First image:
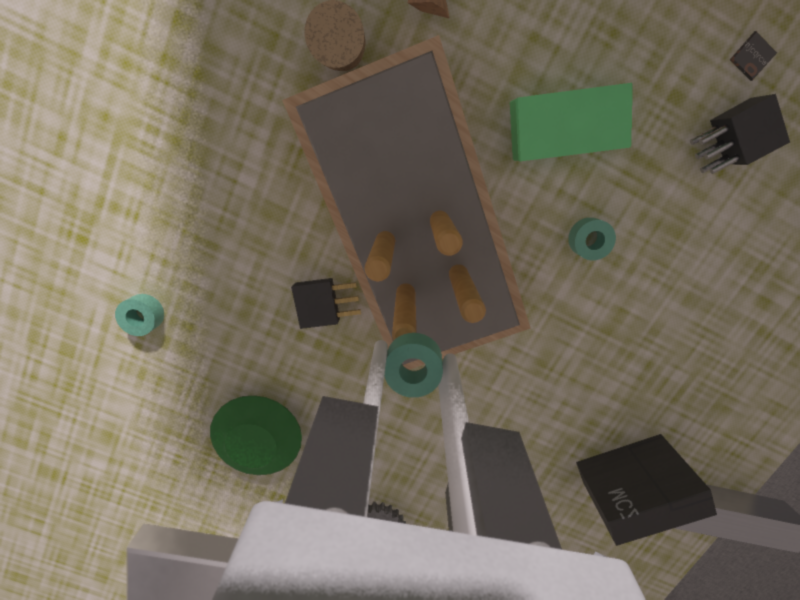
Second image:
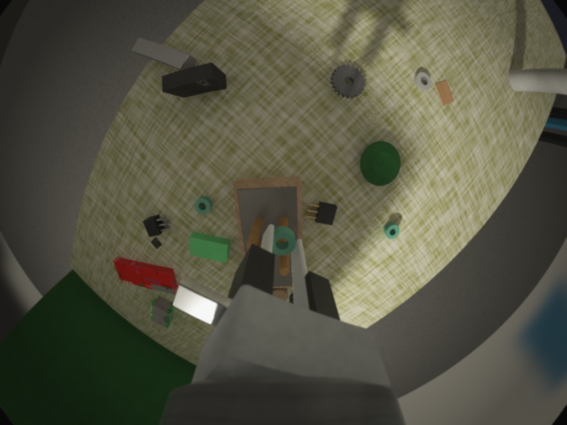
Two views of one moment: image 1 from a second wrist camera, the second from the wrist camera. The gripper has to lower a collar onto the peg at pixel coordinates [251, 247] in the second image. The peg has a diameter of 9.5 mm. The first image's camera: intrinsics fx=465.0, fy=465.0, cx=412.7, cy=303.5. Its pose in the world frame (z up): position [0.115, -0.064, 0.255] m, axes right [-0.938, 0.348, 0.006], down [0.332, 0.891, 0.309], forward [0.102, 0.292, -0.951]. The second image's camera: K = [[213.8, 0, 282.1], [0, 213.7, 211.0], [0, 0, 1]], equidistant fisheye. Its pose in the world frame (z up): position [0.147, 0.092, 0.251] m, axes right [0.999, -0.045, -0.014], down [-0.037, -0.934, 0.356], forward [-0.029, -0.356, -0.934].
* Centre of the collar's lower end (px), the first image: [414, 358]
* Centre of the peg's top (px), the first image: [473, 312]
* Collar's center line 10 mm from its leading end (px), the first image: [413, 369]
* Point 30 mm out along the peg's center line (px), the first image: [486, 343]
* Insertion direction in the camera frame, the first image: [-0.01, -0.31, 0.95]
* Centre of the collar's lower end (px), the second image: [281, 237]
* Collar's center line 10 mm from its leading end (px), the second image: [282, 243]
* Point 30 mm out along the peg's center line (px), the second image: [245, 267]
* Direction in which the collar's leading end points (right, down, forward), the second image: [-0.02, -0.36, 0.93]
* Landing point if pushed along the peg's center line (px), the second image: [281, 237]
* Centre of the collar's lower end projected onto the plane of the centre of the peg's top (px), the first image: [414, 357]
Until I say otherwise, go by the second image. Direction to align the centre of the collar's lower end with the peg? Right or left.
Left
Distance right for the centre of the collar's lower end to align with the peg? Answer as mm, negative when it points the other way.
-24.6
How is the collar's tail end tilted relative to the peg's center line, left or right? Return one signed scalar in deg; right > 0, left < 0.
+2
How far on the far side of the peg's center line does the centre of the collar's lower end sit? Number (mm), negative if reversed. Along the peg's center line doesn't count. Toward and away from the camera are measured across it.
-15.5
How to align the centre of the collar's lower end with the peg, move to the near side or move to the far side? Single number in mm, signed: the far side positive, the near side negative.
+15.5
